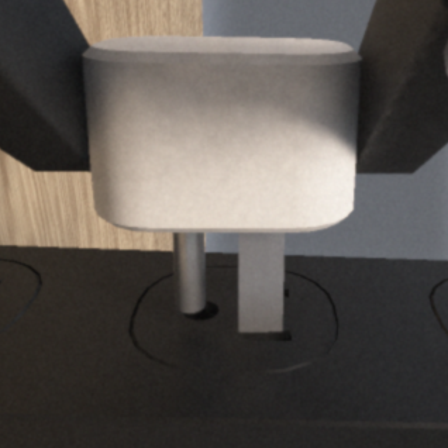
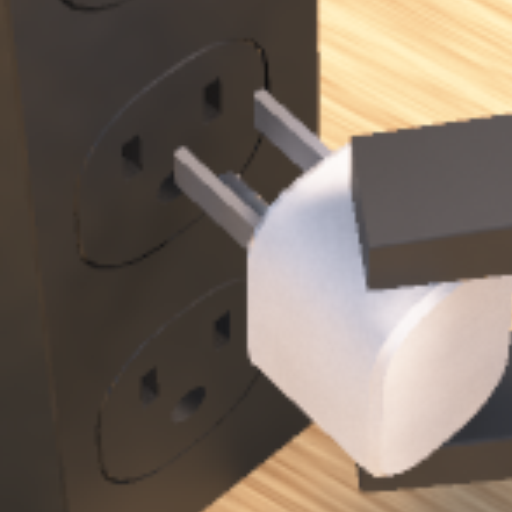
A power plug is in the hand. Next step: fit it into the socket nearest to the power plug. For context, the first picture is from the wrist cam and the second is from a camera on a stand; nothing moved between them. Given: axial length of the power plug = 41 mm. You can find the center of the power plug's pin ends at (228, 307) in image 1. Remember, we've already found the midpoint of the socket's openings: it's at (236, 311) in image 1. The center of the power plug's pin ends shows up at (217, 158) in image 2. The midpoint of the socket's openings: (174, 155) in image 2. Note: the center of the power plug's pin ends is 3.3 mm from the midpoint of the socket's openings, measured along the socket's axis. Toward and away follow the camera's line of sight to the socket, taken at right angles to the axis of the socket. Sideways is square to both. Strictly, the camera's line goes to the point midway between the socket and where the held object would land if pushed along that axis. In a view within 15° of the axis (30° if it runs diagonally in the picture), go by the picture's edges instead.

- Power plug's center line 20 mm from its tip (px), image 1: (227, 187)
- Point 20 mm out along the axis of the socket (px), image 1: (239, 198)
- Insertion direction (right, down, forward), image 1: [-0.05, 0.96, 0.27]
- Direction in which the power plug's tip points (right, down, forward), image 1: [-0.02, 0.96, 0.27]
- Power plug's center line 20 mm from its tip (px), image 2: (327, 259)
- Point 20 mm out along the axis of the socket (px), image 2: (283, 253)
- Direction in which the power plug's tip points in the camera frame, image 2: [-0.71, -0.56, 0.43]
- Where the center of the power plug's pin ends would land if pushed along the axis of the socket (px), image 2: (199, 142)
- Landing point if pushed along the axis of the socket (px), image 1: (227, 325)
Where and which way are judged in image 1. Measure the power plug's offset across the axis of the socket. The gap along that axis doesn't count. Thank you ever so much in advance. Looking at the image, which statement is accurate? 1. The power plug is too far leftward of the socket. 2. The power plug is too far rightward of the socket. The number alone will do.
1
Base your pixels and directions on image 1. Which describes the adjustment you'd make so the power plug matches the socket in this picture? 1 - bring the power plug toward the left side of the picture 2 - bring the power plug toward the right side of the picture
2
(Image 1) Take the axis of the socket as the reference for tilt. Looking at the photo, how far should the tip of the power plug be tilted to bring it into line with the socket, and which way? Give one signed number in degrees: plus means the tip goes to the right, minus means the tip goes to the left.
-1.8°
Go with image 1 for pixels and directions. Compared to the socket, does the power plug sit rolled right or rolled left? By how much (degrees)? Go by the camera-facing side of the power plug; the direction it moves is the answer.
0.9 degrees right
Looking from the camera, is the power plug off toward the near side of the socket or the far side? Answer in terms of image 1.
Near side
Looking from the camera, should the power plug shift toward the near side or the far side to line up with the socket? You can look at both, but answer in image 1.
Far side
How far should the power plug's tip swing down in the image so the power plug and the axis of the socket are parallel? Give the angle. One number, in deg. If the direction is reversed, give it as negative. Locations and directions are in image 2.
0.7
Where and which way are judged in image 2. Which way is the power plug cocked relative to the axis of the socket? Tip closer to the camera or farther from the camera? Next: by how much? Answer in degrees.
1.6 degrees closer
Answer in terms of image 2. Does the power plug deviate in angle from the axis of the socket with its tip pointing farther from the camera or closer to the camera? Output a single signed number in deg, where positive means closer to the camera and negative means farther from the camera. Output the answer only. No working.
1.6
